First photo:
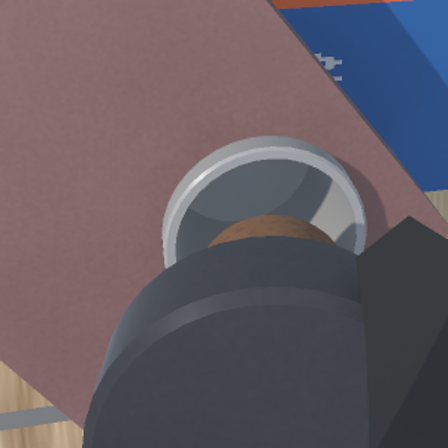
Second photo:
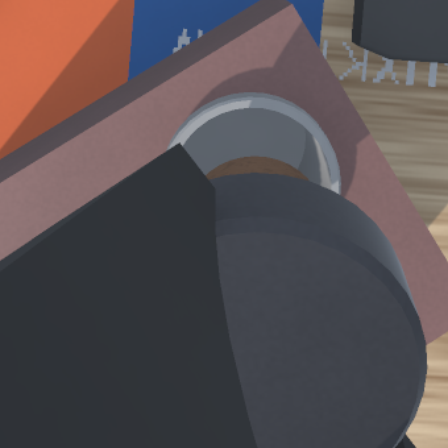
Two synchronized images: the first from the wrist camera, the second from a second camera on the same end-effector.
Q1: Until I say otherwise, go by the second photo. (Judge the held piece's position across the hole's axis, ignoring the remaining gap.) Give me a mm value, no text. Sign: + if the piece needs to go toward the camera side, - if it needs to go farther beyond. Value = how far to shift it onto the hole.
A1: 1

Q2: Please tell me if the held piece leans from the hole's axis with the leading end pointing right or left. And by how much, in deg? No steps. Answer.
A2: Right, 6°

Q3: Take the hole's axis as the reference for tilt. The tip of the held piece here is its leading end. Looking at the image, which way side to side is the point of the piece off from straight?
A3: Right

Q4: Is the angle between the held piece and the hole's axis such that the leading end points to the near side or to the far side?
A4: Near side

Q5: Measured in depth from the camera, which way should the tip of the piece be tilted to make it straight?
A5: Away from the camera
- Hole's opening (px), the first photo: (267, 243)
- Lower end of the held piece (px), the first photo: (273, 286)
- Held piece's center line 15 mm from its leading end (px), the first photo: (273, 368)
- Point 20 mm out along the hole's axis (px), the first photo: (300, 343)
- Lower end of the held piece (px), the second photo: (254, 219)
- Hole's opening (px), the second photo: (251, 188)
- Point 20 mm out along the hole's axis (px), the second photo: (262, 245)
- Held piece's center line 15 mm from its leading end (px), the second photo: (255, 291)
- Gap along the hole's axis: 9 mm
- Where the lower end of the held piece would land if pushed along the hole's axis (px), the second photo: (250, 195)
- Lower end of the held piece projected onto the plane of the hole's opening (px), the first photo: (260, 244)
